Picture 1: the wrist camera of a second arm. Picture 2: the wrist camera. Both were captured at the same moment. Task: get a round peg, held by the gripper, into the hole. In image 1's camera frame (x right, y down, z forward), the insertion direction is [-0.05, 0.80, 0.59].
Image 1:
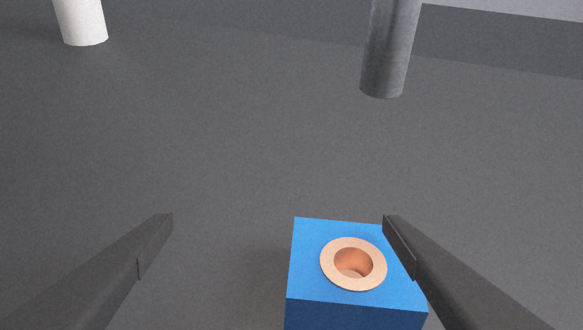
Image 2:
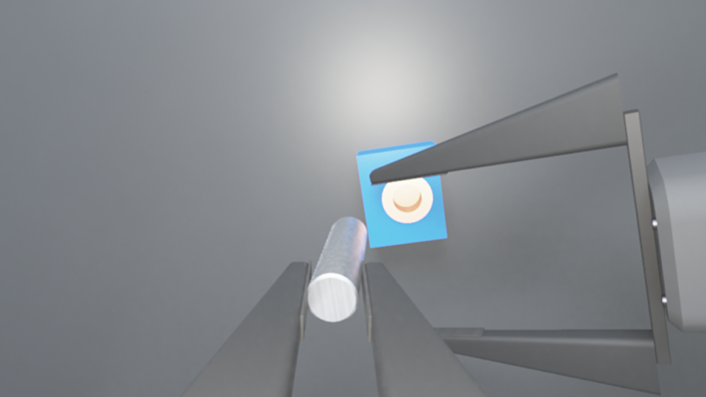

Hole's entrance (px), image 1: (353,262)
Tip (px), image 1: (379,90)
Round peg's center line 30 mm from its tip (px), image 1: (395,8)
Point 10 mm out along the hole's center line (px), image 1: (356,245)
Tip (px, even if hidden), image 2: (348,233)
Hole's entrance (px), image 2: (407,198)
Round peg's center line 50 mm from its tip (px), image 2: (337,276)
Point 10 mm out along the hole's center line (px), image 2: (408,202)
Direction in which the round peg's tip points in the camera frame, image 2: [0.07, -0.22, 0.97]
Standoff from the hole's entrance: 64.6 mm
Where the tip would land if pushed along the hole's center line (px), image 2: (356,202)
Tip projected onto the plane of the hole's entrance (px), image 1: (355,214)
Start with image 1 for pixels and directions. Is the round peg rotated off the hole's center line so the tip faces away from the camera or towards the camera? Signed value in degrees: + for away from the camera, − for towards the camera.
-1
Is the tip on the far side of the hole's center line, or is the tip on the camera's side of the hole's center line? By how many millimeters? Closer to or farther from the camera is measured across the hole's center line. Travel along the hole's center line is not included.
Far side, 28.7 mm
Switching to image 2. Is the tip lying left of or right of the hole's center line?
Left
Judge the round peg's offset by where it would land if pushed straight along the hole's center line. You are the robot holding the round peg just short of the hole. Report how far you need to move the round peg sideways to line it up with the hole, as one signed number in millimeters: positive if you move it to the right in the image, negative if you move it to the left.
+28.9 mm
